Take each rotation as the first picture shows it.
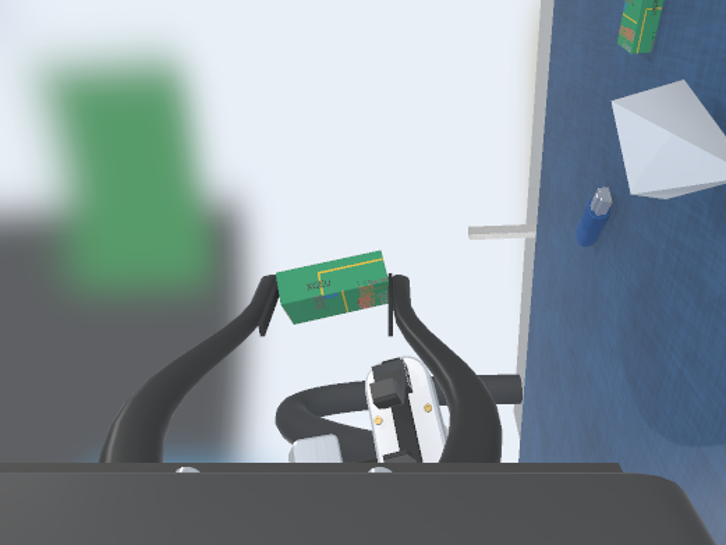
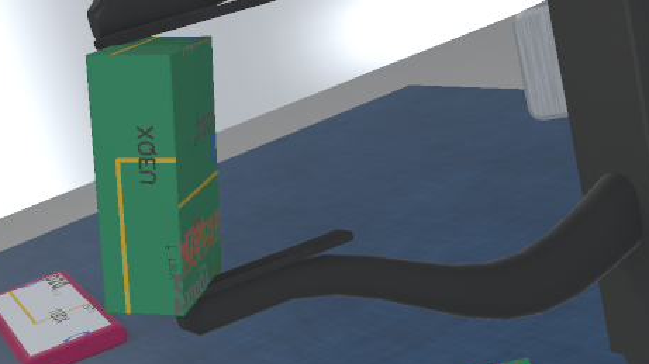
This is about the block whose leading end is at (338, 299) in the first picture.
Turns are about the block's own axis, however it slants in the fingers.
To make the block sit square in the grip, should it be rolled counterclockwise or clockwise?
clockwise
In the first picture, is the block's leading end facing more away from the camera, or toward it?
away
